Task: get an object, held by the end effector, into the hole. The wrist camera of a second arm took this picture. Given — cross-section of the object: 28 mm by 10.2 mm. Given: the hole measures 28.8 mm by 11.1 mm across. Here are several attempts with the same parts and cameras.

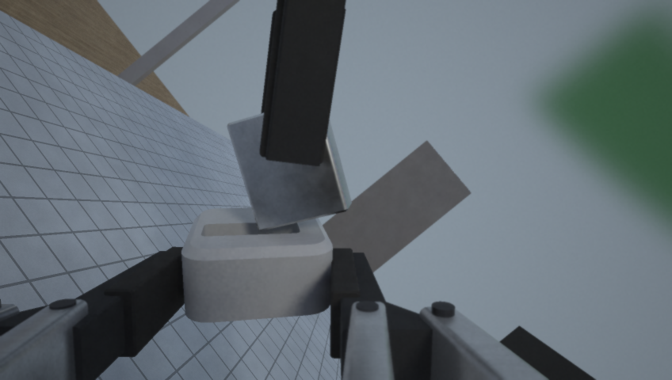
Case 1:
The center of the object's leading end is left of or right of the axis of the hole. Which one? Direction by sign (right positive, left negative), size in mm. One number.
16.3
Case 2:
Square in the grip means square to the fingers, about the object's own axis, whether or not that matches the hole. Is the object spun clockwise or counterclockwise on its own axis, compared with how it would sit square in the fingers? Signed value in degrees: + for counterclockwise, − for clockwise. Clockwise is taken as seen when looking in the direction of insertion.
-19
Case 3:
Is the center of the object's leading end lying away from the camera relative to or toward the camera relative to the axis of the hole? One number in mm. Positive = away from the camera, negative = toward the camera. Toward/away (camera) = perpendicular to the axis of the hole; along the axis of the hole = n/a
-4.1
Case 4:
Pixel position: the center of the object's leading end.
(306, 217)
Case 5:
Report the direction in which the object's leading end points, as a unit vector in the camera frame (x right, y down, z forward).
[0.26, 0.96, 0.13]

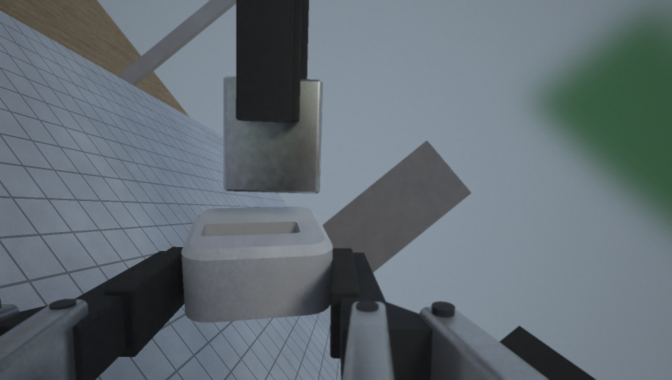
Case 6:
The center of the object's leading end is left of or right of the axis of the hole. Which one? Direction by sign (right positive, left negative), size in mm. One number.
6.6
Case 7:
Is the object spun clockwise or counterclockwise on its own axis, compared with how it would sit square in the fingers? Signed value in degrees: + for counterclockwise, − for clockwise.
3
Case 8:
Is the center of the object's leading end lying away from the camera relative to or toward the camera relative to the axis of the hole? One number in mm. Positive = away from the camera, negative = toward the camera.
0.1
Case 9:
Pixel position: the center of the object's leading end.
(273, 190)
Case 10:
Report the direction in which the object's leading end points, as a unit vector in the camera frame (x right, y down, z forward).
[-0.03, 0.99, 0.13]

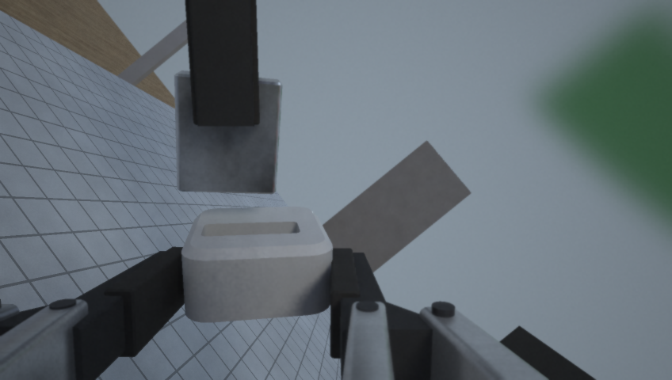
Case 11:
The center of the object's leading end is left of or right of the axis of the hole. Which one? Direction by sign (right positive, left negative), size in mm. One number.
-6.7
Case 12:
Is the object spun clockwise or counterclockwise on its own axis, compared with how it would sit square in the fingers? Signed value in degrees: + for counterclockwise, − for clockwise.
0
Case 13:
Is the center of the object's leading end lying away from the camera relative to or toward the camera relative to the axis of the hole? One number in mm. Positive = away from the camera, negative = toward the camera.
2.7
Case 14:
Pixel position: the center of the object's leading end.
(228, 187)
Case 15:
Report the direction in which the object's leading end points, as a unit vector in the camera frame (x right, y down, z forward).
[-0.11, 0.94, 0.33]

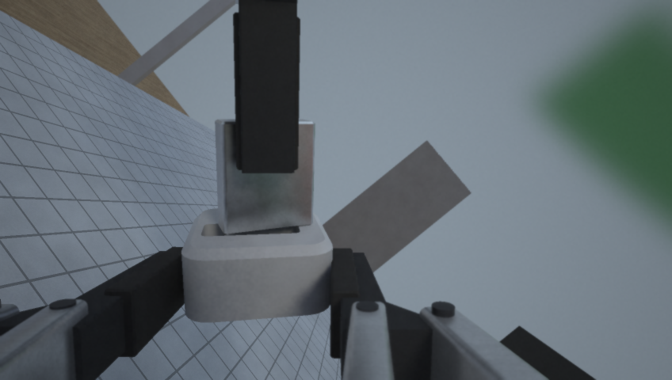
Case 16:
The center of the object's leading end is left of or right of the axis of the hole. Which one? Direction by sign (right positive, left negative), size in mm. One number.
4.5
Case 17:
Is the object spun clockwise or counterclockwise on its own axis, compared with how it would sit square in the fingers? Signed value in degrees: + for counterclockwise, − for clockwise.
14
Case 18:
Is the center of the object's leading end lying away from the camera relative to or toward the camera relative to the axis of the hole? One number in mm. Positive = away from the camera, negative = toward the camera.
2.1
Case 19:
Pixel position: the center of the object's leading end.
(266, 225)
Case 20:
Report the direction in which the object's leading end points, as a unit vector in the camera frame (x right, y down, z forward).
[-0.04, 0.97, 0.24]

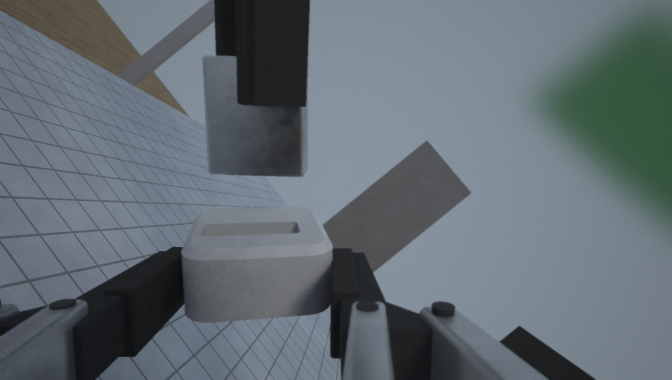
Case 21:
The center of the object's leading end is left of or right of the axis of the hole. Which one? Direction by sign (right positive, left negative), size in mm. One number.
2.5
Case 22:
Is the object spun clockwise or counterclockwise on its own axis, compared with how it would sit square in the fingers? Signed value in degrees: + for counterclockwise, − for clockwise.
-29
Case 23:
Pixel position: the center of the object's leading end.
(259, 172)
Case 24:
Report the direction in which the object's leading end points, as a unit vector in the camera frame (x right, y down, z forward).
[-0.02, 0.97, 0.24]

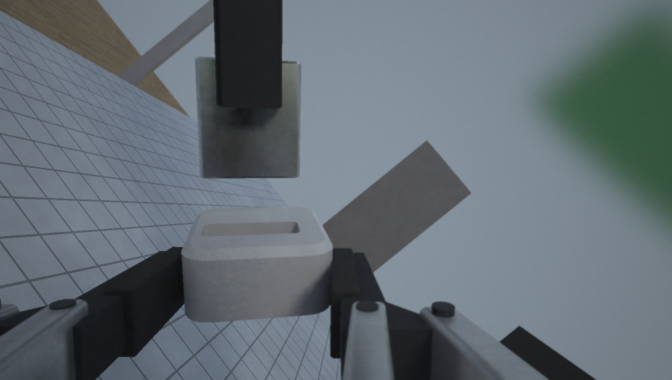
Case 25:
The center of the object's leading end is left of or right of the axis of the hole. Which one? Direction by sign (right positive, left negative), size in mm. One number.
0.0
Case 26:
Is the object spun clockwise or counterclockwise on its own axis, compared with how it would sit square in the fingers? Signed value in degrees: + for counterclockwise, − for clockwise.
0
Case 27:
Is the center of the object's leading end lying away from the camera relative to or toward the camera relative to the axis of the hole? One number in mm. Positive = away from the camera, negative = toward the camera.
0.0
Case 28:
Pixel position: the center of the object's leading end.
(250, 175)
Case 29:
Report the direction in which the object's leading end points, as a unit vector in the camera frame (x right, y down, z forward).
[-0.04, 0.97, 0.24]
